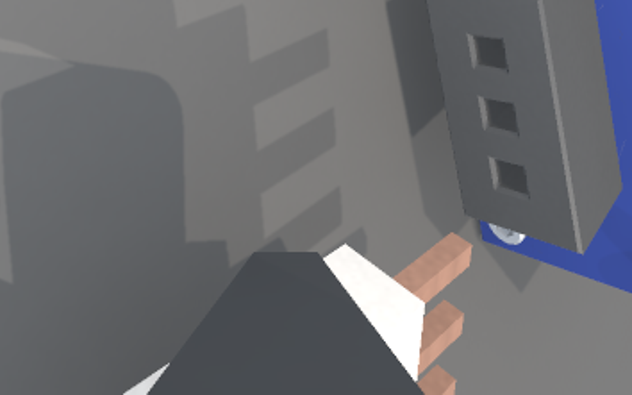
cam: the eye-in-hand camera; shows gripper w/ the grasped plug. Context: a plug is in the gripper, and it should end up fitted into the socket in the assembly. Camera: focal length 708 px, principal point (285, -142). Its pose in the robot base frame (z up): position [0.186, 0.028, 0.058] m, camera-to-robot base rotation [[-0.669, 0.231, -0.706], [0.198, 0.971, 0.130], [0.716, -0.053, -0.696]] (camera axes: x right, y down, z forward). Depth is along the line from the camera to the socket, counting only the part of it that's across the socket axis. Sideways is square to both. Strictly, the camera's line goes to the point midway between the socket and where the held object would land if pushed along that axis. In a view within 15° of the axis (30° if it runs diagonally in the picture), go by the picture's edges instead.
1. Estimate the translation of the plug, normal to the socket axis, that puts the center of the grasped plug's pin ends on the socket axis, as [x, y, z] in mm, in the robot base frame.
[0.0, -13.9, -0.5]

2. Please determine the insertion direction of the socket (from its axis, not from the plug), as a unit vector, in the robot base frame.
[-1.00, 0.00, 0.00]

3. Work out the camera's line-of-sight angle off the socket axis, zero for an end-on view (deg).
41.9°

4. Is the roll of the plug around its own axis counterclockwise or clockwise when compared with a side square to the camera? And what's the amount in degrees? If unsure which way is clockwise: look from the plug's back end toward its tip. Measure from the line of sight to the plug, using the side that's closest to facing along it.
counterclockwise, 28.7°

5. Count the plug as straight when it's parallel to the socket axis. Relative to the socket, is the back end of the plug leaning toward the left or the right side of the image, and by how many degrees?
Toward the left side, 7.6 degrees

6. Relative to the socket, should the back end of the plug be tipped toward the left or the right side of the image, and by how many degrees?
Toward the right side, 7.6 degrees

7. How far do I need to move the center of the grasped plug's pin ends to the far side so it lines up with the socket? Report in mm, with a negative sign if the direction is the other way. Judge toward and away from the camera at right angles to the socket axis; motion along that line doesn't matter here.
-10.6

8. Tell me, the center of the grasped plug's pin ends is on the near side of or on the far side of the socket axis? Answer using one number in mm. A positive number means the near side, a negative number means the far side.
-10.6

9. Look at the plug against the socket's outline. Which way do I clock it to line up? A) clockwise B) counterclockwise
B

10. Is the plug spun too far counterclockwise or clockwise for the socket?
Clockwise

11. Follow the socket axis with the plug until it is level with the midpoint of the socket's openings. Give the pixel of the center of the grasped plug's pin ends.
(520, 223)

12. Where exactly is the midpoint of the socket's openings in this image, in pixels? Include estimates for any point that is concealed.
(498, 117)

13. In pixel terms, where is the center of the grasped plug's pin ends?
(452, 316)

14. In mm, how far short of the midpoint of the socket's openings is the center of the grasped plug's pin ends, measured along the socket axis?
16.2 mm

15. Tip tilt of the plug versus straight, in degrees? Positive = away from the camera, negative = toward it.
+5.4°

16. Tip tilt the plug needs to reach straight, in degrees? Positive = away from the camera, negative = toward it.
-5.4°

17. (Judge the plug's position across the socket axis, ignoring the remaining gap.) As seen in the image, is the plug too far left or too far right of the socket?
Too far right

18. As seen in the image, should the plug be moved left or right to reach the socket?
Left

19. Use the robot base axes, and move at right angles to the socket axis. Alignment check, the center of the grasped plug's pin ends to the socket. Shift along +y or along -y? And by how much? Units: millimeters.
-y, 13.9 mm

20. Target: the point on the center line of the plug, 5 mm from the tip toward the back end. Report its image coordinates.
(424, 342)
